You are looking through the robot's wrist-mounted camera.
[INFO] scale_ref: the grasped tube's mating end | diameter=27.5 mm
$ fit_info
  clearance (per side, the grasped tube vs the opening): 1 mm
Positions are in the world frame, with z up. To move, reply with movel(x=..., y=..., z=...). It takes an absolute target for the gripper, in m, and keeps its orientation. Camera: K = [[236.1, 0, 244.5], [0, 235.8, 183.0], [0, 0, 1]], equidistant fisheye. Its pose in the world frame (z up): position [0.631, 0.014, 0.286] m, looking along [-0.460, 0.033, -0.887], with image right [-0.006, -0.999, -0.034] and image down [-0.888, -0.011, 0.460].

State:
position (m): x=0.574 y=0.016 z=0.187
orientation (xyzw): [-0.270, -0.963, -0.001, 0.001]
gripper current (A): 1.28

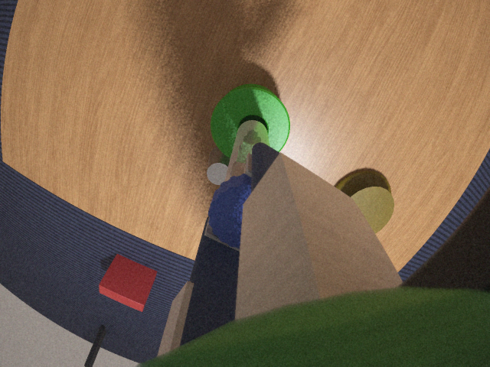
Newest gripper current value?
1.28 A
